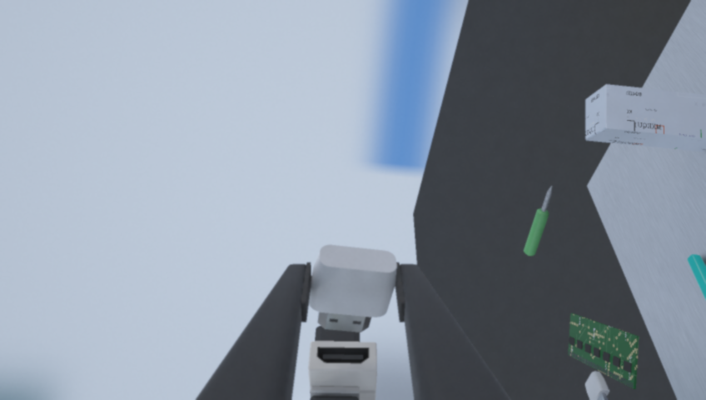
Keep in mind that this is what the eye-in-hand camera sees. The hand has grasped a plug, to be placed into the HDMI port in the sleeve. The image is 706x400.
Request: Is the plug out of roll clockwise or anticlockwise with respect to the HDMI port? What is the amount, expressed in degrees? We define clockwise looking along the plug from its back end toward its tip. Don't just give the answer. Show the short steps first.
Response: Across its tip, its midline runs from (317, 321) to (368, 326)
Matched to the HDMI port, that would run from (317, 321) to (368, 327)
So it's rolled about 1° anticlockwise
=> anticlockwise, 1°
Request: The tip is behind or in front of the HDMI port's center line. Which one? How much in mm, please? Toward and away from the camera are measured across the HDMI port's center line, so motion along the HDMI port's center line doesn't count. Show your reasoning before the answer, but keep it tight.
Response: Tip at (343, 324), HDMI port at (343, 355)
Gap along the axis ≈ 10.5 mm
Pushed straight in, it lands at (343, 347)
Its miss has a component of 8.1 px away from the viewer
Scale that way ≈ 3.08 px/mm
Offset = 8.1 / 3.08 = 2.6 mm
=> behind, 2.6 mm
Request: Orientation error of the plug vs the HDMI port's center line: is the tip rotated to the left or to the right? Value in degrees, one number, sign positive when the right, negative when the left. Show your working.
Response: Tip at (343, 324)
20 mm back along its center line: (354, 275)
If it were straight, that would be at (342, 274)
The difference has a component of 12.0 px to the right
At about 4.07 px/mm, that's 12.0 / 4.07 = 2.9 mm
Its back end leans asin(2.9 / 20) = 8° that way, so its tip points to the left
=> -8
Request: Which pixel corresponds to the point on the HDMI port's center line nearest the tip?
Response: (342, 332)
